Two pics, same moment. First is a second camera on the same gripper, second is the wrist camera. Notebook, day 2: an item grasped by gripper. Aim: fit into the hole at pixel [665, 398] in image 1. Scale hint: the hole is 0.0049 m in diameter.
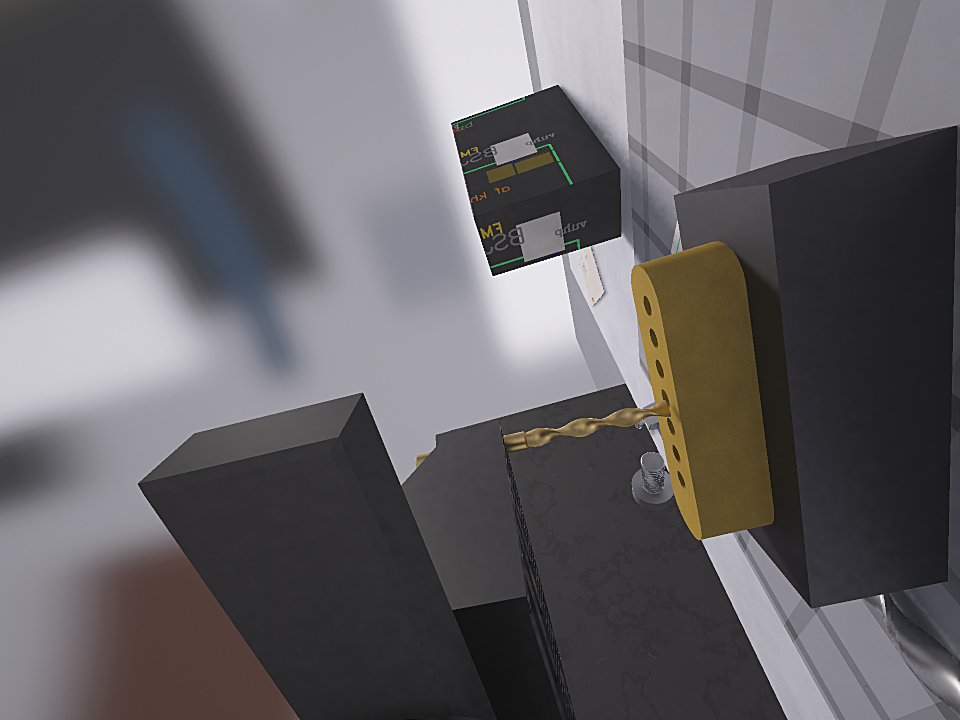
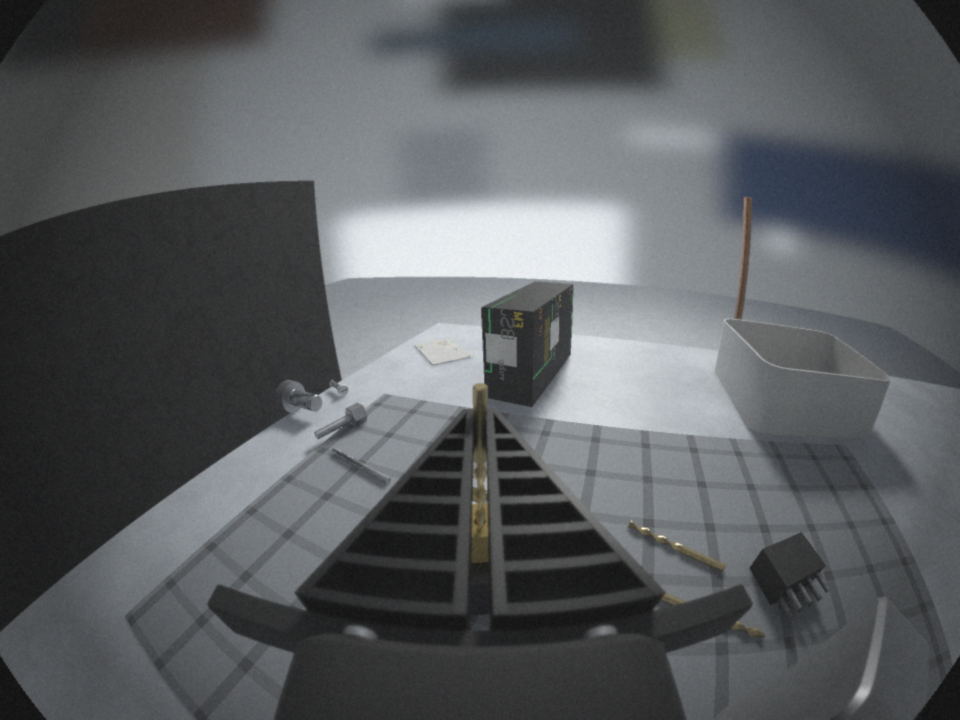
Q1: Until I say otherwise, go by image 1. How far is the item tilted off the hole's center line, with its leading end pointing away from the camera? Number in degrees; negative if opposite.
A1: 1

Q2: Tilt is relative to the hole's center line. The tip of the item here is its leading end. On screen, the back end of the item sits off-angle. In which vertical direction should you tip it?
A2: Down

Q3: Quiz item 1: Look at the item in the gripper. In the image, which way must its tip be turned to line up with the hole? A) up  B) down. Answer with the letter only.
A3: A

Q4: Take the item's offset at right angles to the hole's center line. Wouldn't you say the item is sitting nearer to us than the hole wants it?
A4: Yes

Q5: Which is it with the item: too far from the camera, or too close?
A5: Too close to the camera, 3.8 mm.
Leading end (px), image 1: [667, 408]
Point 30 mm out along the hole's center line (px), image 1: [546, 430]
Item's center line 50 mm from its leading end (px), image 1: [464, 453]
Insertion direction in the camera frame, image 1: [0.95, -0.28, -0.12]
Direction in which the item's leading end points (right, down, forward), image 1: [0.97, -0.24, -0.10]
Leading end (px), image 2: [480, 527]
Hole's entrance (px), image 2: [479, 521]
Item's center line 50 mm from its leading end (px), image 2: [480, 420]
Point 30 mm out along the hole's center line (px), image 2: [475, 465]
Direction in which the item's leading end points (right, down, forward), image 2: [0.00, 0.92, 0.38]
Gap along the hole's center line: 1.2 mm
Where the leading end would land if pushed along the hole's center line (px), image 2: [480, 529]
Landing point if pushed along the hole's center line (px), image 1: [672, 407]
